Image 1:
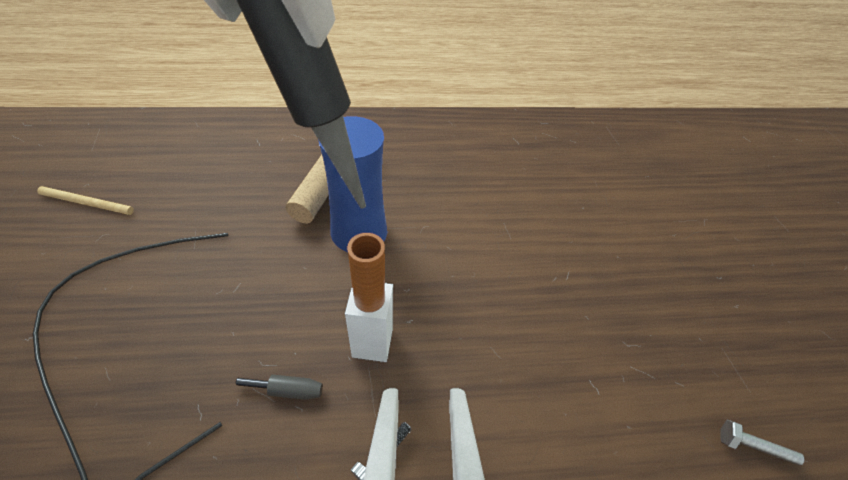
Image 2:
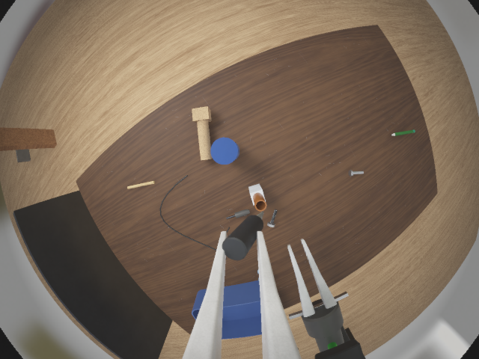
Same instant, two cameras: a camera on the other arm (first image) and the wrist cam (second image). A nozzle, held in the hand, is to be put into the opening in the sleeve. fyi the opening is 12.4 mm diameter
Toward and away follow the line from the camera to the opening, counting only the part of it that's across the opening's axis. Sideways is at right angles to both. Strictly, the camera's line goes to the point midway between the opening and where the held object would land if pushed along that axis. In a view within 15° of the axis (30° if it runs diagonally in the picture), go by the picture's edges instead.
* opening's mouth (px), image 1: (366, 247)
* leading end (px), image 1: (363, 206)
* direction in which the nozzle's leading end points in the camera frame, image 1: [0.24, 0.72, 0.65]
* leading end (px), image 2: (263, 212)
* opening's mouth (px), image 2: (260, 205)
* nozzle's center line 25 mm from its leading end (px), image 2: (257, 219)
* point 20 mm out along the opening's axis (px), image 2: (262, 210)
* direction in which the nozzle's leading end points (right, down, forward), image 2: [0.33, -0.10, 0.94]
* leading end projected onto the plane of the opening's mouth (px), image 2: (260, 205)
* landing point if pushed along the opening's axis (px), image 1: (365, 247)

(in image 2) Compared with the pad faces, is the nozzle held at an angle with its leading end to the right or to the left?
right

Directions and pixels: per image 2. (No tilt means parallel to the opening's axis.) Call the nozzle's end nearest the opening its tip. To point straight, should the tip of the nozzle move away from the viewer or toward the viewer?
toward

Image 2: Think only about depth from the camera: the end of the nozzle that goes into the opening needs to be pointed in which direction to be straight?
Toward the camera

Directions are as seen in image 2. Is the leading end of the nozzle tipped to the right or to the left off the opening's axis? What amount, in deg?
18° right

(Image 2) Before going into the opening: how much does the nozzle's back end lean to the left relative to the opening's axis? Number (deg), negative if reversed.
+18
